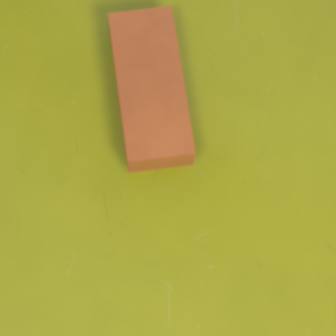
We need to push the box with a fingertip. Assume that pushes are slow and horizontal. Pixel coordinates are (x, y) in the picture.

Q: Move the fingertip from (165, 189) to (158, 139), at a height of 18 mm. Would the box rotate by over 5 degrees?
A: No.
